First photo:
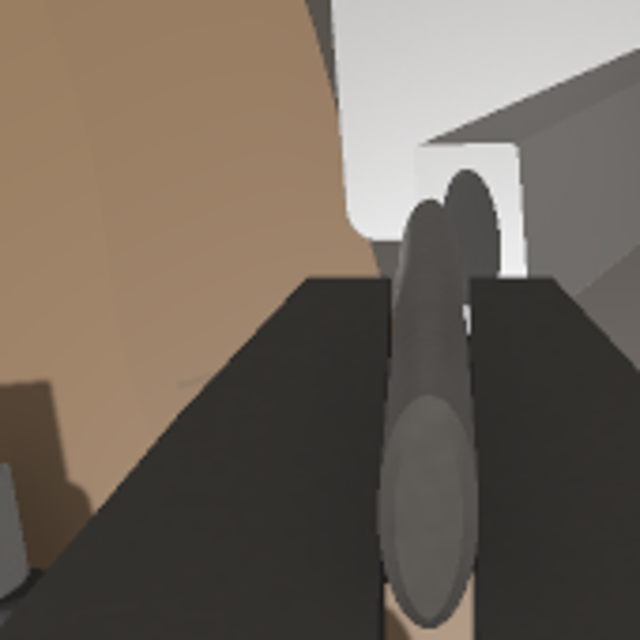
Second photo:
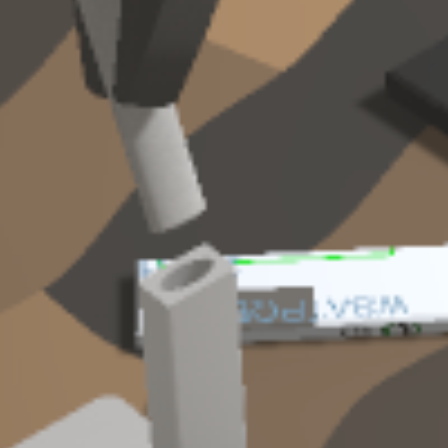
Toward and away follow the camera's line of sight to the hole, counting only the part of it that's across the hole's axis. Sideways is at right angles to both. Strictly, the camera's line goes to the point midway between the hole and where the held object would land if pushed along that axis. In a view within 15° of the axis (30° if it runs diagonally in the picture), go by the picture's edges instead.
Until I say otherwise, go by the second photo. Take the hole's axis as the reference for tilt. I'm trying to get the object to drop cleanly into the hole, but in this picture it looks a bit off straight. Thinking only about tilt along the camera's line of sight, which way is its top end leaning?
Away from the camera
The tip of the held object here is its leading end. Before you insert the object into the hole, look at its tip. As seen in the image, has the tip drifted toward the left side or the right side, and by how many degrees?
The right side, 12 degrees
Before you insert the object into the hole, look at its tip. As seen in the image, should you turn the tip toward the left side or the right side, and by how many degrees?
The left side, 12 degrees
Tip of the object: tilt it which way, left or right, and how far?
12° to the left
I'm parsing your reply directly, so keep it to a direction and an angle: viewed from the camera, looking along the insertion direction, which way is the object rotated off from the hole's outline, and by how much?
clockwise 4°
